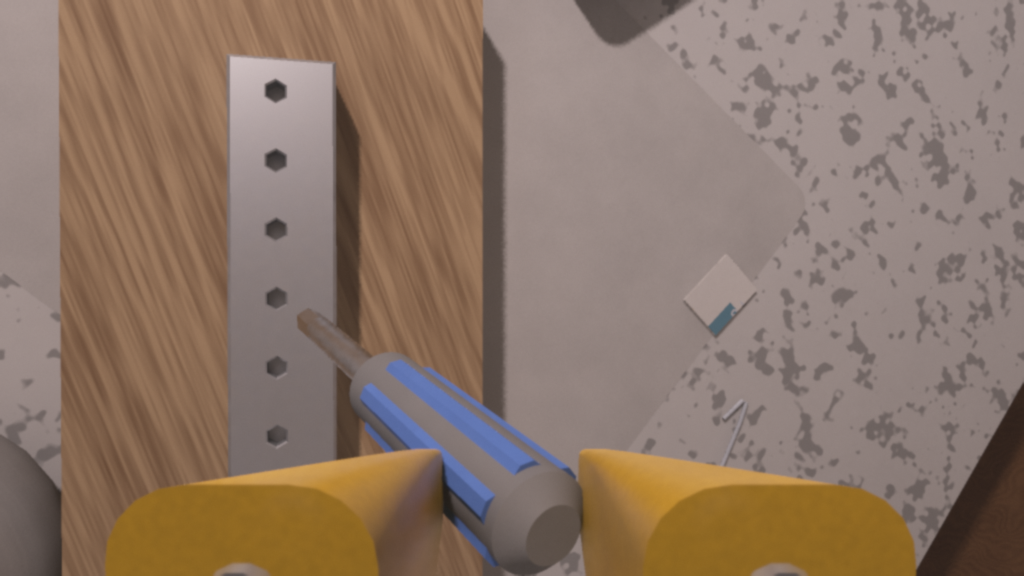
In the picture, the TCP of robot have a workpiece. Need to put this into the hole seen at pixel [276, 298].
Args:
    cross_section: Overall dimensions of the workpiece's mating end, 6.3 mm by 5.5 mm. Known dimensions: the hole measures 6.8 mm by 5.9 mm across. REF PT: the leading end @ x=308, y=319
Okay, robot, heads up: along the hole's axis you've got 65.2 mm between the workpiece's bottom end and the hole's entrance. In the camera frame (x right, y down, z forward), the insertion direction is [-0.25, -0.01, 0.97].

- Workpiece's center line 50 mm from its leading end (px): x=382, y=385
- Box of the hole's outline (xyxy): [266, 289, 285, 308]
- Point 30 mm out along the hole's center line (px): x=269, y=300
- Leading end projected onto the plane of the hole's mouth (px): x=311, y=310
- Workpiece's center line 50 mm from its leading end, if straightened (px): x=302, y=333

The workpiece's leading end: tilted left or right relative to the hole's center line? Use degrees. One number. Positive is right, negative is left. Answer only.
-16.6

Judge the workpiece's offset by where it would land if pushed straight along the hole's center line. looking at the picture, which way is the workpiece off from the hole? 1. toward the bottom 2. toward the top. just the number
1

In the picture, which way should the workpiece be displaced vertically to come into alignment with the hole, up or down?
Up

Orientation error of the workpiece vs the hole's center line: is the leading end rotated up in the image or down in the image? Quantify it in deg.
Up, 11.8°

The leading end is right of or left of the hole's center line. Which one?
Right

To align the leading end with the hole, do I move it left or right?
Left

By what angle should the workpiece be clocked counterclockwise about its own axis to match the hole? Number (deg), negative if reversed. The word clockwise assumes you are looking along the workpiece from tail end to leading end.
-3.5
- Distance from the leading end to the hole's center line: 1.18 cm
